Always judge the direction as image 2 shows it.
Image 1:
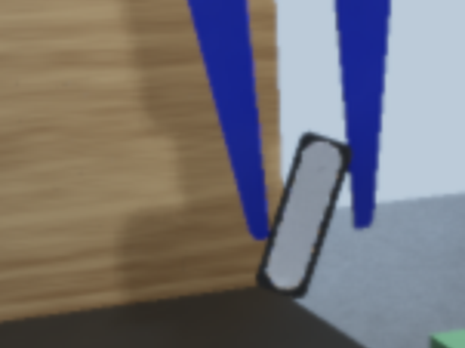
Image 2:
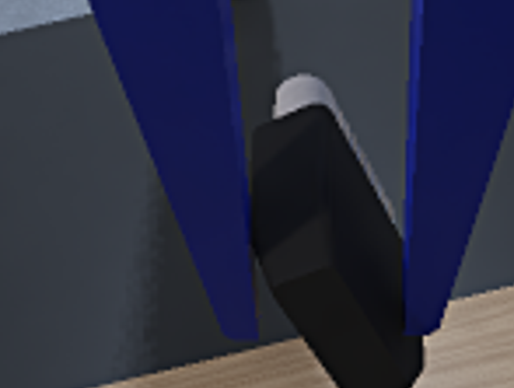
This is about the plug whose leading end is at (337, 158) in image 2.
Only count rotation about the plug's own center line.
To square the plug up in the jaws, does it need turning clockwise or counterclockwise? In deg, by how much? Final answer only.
clockwise, 24 degrees

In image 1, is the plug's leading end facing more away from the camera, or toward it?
toward

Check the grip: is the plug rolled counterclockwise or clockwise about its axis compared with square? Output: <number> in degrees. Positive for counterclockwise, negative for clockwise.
24
